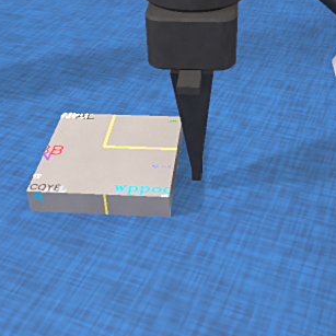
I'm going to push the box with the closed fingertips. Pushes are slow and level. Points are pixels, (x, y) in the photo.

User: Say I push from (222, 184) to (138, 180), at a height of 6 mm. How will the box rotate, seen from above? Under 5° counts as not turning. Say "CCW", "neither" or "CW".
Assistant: CW
